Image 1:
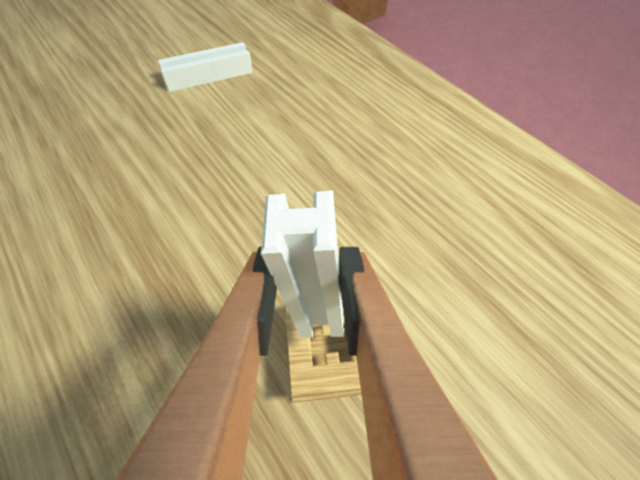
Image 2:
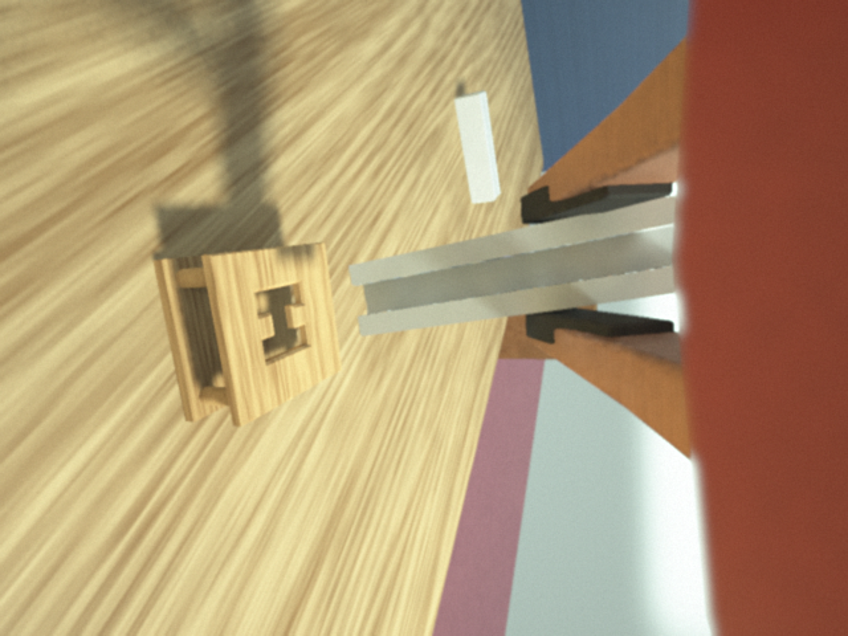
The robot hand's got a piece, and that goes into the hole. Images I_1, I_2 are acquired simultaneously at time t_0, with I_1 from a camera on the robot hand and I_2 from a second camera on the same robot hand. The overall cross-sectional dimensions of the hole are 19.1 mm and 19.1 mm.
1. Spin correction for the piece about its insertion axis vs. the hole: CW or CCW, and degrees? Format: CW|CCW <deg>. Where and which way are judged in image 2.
CCW 6

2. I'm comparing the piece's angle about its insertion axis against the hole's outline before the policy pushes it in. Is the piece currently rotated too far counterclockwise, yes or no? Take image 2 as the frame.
No.

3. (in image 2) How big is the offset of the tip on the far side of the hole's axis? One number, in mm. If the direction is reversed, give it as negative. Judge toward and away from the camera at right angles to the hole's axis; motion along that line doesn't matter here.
3.5

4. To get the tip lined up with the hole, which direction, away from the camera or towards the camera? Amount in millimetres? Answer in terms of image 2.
Towards, 3.5 mm

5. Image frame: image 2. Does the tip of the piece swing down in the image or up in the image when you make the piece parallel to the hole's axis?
Up

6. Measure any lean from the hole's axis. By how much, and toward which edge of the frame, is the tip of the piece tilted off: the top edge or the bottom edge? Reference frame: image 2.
6° toward the bottom edge

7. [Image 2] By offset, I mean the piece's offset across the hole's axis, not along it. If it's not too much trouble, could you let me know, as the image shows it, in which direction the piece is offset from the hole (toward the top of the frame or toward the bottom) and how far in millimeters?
Toward the top of the frame, 5.1 mm

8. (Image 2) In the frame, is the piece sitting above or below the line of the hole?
Above

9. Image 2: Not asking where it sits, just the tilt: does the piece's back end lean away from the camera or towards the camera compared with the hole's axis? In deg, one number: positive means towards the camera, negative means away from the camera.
1

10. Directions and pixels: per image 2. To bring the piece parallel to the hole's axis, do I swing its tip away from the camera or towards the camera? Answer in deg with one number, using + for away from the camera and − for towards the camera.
-1
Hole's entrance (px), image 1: [330, 343]
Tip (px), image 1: [321, 316]
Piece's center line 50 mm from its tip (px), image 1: [308, 264]
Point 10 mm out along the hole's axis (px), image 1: [331, 336]
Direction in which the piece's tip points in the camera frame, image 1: [0.10, 0.52, 0.85]
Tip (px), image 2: [369, 299]
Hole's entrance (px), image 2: [285, 320]
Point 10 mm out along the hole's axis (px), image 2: [314, 319]
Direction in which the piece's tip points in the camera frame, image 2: [-0.89, 0.13, 0.43]
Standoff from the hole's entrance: 25.8 mm
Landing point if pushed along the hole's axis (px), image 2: [292, 302]
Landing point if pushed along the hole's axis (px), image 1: [320, 335]

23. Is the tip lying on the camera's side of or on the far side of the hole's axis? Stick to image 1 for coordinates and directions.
Far side

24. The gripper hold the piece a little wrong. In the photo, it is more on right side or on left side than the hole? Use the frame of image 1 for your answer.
Left side

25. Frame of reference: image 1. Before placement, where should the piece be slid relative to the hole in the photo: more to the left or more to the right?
It should be slid more to the right.
